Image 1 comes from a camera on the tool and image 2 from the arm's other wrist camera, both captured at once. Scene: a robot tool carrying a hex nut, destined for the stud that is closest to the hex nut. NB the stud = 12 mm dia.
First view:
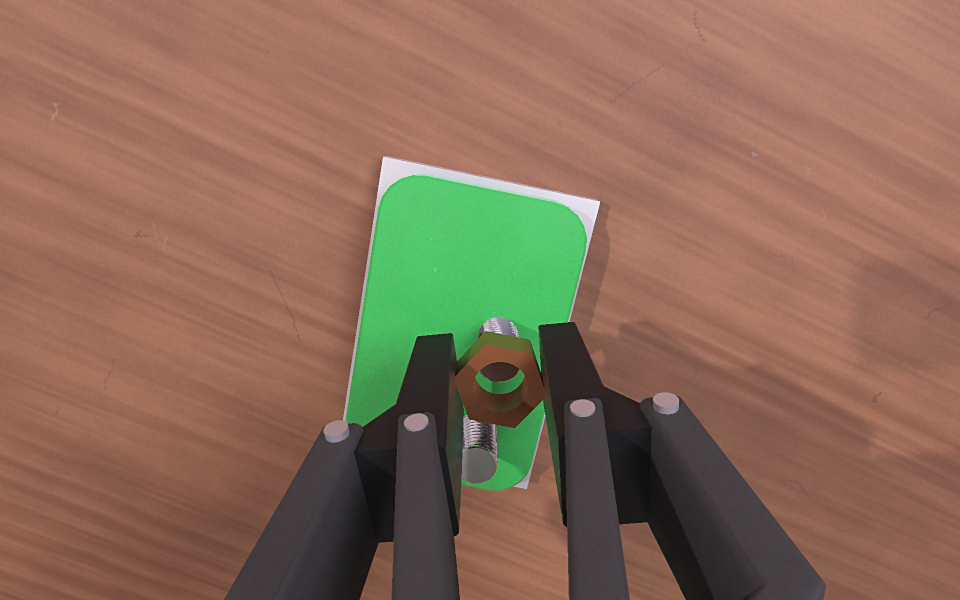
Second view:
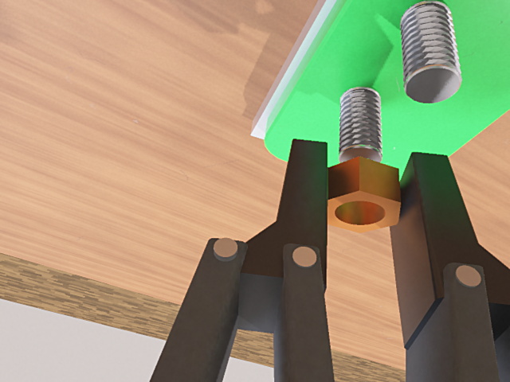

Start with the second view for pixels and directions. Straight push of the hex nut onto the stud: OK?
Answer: Yes. It's lined up and straight, so push it straight on.
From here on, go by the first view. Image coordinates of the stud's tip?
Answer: (499, 362)
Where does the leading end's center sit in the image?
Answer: (499, 370)
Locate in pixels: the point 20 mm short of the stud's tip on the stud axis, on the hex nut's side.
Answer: (500, 394)
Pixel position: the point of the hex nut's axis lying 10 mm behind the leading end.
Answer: (500, 386)
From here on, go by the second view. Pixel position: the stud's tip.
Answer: (360, 159)
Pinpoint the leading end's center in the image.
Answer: (359, 179)
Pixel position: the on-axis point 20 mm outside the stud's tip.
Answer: (359, 224)
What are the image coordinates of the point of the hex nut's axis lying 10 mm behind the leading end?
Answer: (359, 212)
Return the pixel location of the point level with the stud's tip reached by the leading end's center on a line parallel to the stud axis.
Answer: (359, 160)
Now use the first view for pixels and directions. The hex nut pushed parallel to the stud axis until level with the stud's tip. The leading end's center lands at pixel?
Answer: (499, 361)
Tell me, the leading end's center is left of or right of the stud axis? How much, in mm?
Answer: 0 mm
